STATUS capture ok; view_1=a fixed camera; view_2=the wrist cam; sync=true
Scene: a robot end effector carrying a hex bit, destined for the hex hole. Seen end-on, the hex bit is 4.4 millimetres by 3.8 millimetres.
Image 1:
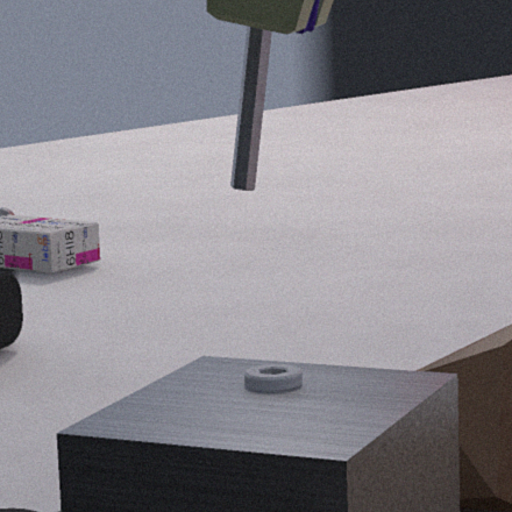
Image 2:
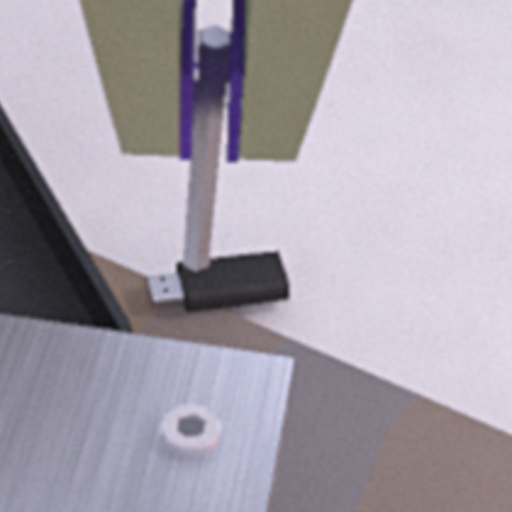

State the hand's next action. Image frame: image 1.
Tilt the hex bit's back end 8° left, pivoting on its tip. Twist it 9° clockwise, as seen from its back end. Shift the hex bit 4.1 mm right and 1.2 mm toward the camera. Then guide it straight in.
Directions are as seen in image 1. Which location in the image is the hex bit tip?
(242, 189)
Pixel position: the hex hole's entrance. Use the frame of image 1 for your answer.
(273, 370)
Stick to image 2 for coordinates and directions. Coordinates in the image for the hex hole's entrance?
(190, 425)
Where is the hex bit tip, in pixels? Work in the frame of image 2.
(195, 260)
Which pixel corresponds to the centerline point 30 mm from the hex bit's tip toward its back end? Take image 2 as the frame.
(210, 96)
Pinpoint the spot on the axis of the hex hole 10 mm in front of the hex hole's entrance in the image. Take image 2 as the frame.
(191, 383)
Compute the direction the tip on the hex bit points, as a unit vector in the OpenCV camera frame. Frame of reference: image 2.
[-0.08, 0.44, 0.89]
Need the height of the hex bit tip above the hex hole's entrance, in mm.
31.3 mm
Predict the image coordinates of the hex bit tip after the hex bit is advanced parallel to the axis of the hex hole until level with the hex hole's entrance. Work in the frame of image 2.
(191, 405)
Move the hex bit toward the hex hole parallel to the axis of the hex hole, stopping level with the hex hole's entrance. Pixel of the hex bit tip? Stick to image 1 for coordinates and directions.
(249, 369)
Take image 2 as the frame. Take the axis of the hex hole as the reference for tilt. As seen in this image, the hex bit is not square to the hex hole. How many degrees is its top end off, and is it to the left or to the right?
2 degrees, to the right
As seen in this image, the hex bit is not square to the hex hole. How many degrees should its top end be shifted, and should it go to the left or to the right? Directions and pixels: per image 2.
2 degrees, to the left
